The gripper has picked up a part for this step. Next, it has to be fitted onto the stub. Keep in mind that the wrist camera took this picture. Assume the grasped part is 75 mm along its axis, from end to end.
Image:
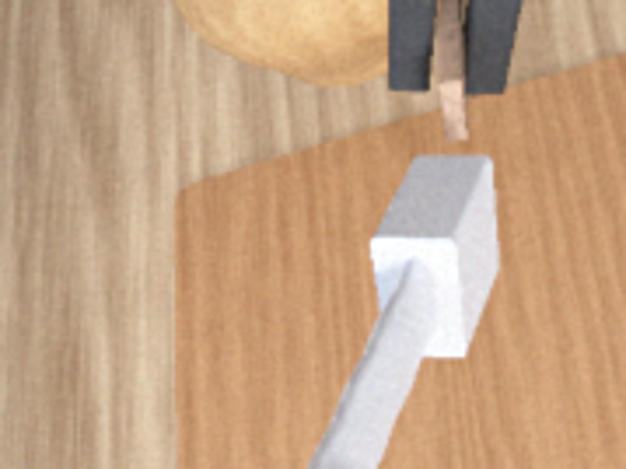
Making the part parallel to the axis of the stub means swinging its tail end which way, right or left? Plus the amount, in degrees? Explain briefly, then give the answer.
Leading end at (457, 213)
30 mm back along its center line: (383, 379)
If it were straight, that would be at (461, 420)
The difference has a component of 76.8 px left
At about 10.57 px/mm, that's 76.8 / 10.57 = 7.3 mm
Its tail end leans asin(7.3 / 30) = 14° that way, so its leading end points right
Answer: 14° right

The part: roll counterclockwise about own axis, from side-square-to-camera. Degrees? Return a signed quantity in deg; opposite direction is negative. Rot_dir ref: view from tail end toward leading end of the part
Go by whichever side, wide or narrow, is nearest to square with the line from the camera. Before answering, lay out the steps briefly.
Across its leading end, its midline runs from (419, 212) to (496, 213)
Square to the camera, that would run from (421, 198) to (493, 228)
So it's rolled about 25° counterclockwise
Answer: 25

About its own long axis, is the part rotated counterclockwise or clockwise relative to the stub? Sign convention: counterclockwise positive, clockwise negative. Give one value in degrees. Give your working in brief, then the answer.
Across its leading end, its midline runs from (419, 212) to (496, 213)
Matched to the stub, that would run from (419, 212) to (496, 213)
So it's rolled about 0°
Answer: 0

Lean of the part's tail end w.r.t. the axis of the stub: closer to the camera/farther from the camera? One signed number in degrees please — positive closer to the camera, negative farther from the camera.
10

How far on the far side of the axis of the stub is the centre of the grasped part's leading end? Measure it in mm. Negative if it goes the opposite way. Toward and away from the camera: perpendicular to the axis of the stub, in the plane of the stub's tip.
4.0

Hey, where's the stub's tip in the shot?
(453, 112)

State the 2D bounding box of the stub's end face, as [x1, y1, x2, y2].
[439, 80, 467, 141]

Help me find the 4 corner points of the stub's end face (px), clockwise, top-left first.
(439, 83), (460, 80), (467, 139), (446, 141)

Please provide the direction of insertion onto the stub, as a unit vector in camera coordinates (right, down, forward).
[0.12, -0.78, 0.61]

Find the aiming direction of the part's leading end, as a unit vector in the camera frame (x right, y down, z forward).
[0.38, -0.65, 0.66]

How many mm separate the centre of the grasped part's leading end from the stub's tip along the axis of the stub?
12.7 mm

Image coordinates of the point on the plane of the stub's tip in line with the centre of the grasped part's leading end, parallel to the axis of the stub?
(455, 140)

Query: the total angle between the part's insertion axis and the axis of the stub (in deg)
17
